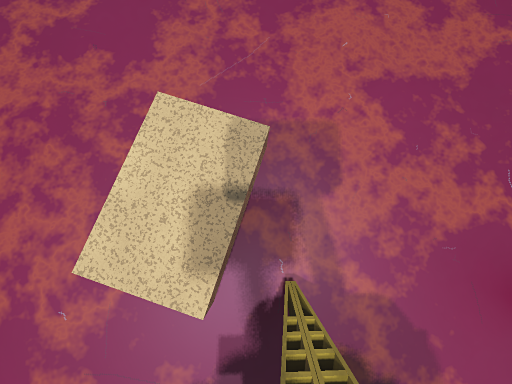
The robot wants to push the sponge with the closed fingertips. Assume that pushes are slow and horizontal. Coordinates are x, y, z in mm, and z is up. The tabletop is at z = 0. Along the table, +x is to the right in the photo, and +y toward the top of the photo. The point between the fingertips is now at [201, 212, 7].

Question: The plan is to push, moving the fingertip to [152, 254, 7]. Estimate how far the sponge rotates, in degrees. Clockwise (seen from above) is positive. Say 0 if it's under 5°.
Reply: 0

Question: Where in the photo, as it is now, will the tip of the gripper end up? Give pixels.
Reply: [207, 215]

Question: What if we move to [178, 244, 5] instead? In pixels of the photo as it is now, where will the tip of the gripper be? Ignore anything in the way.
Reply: [250, 232]

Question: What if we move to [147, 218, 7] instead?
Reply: [195, 279]

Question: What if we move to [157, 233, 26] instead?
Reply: [206, 254]
